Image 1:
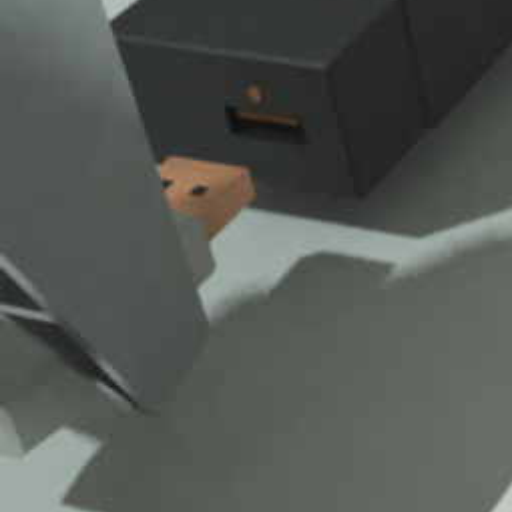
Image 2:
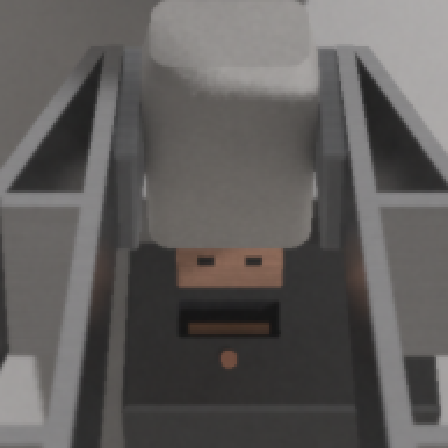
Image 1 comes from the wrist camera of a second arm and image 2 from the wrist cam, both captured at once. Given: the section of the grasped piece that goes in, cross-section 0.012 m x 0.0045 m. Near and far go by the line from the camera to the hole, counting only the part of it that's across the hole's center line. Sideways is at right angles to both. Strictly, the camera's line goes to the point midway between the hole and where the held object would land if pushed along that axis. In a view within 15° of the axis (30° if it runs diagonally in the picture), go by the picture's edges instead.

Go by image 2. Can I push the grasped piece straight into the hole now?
Yes. It's lined up and straight, so push it straight in.
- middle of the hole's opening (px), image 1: [265, 125]
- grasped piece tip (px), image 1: [214, 175]
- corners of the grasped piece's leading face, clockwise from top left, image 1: [171, 154], [248, 167], [257, 196], [180, 182]
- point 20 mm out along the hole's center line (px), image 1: [169, 217]
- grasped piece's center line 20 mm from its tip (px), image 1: [109, 275]
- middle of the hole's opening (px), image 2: [228, 318]
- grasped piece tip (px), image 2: [229, 269]
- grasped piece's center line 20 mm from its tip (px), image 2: [229, 171]
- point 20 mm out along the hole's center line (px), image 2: [228, 228]
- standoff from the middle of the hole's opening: 11 mm
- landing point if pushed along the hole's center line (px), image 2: [229, 318]
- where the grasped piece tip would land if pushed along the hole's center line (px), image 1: [265, 126]
